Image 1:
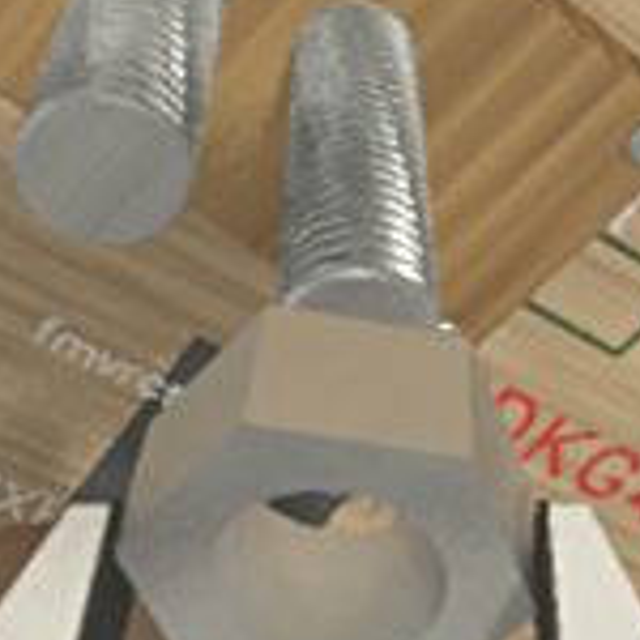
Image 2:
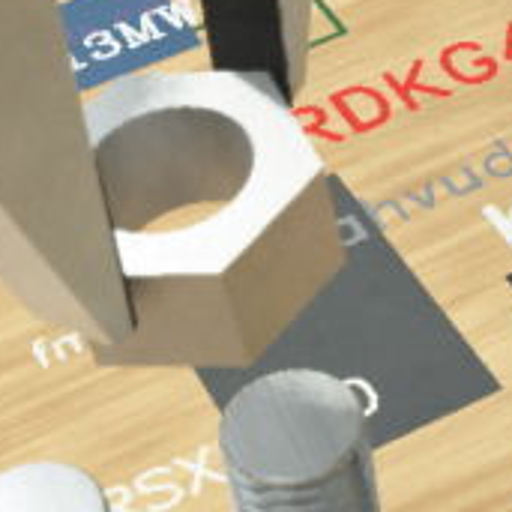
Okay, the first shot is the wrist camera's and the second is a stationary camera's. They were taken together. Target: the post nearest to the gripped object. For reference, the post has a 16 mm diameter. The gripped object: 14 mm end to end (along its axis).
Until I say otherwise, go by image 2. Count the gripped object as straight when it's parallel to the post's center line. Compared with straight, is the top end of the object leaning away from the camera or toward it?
Toward
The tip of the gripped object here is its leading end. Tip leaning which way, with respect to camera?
Away from the camera.
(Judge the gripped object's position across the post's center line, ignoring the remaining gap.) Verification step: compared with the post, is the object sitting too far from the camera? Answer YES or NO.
YES
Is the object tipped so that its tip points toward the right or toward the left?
Its tip points toward the right.
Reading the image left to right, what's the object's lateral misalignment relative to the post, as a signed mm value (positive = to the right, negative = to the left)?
-6.0 mm
